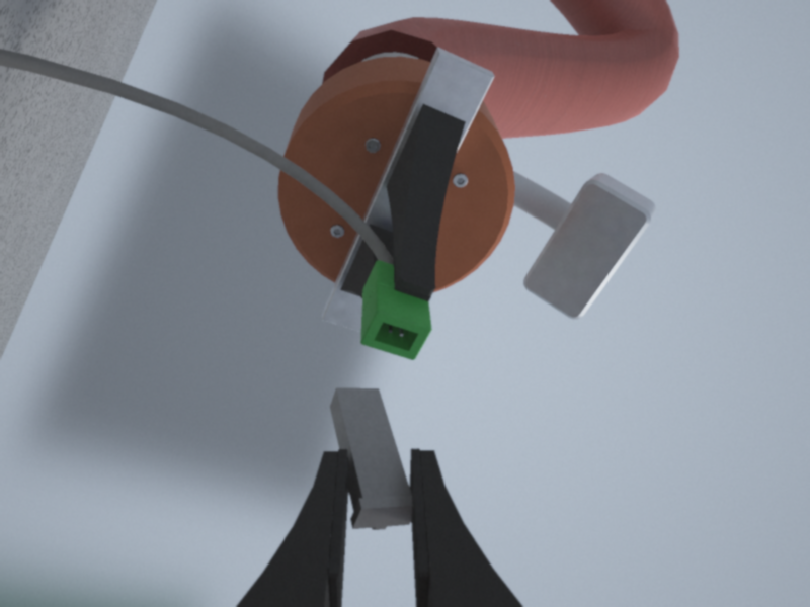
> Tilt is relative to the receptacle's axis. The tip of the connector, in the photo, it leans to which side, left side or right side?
left
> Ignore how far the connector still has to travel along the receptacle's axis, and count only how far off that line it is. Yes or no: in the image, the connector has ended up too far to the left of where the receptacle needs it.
Yes
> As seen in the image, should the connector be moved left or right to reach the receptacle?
Right
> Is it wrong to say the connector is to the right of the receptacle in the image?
Yes
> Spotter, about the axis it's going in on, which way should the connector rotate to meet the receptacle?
Clockwise
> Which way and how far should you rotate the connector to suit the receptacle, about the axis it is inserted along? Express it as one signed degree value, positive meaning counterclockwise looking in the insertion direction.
-6°
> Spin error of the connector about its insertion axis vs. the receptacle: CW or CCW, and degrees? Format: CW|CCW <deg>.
CCW 6
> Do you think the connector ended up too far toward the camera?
Yes
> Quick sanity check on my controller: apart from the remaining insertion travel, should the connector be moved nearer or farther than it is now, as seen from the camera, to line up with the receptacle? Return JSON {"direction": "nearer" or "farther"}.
{"direction": "farther"}
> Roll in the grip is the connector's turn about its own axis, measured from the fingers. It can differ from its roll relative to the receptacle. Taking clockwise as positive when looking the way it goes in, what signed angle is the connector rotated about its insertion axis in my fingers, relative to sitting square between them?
16°
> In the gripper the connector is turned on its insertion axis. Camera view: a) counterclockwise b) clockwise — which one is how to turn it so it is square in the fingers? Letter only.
a
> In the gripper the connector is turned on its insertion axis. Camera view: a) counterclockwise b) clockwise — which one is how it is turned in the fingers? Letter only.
b
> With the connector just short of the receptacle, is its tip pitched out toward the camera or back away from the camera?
Out toward the camera
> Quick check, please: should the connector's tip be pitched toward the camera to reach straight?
No
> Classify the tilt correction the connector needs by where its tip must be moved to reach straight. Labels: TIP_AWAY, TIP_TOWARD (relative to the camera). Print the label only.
TIP_AWAY
